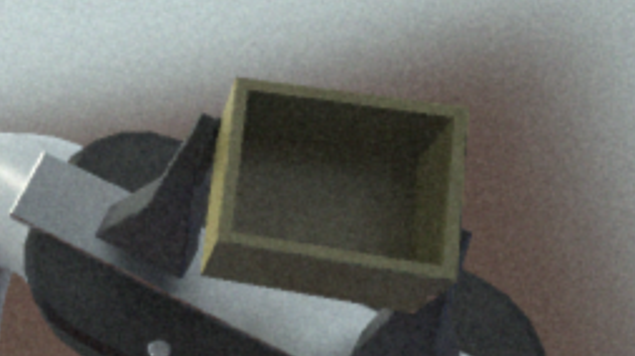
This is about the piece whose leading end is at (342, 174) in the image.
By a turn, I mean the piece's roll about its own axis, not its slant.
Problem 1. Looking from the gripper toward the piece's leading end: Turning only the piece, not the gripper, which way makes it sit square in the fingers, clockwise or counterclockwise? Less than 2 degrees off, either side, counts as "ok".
counterclockwise
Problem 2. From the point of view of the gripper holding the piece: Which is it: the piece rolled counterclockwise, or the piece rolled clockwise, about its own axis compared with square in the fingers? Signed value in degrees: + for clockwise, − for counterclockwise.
19
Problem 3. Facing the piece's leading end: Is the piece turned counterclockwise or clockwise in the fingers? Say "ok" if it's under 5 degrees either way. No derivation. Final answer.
counterclockwise
